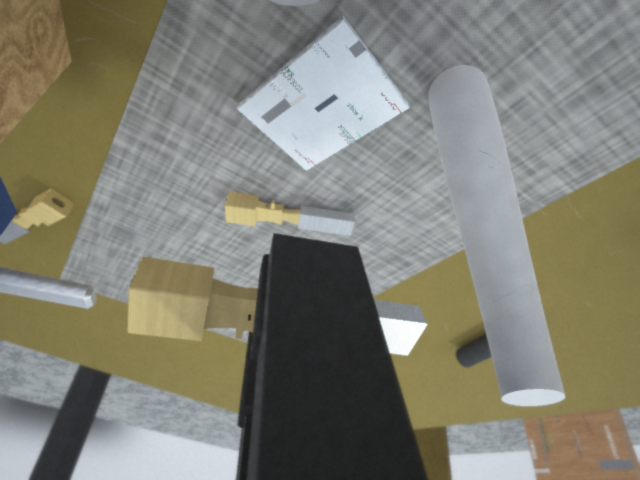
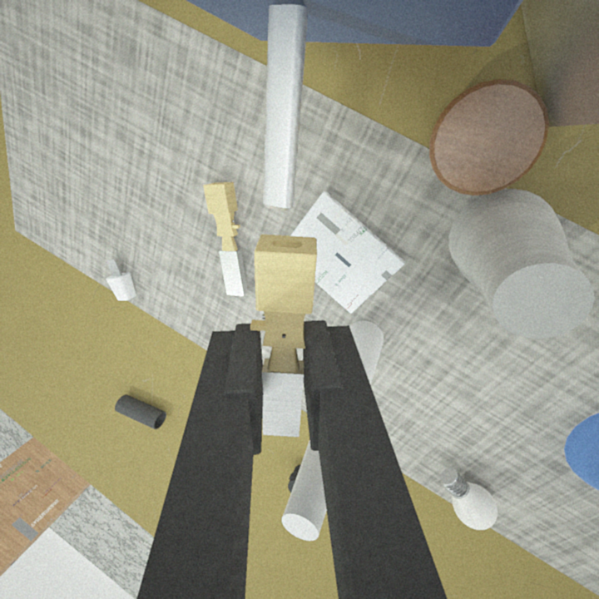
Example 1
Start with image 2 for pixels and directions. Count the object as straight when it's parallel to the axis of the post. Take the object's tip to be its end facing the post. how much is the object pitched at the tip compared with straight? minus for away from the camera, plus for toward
+4°

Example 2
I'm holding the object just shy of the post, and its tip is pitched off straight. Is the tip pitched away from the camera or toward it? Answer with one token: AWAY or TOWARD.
TOWARD

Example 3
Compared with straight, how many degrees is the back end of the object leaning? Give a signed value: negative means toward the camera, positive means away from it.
+4°

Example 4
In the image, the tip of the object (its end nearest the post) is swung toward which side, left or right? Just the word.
left

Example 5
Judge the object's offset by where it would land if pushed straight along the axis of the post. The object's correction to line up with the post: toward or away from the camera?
Toward

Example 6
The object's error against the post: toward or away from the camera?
Away

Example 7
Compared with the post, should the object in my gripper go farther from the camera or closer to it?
It should go closer to the camera.

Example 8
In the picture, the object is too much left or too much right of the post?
Too much right

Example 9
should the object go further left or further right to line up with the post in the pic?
further left
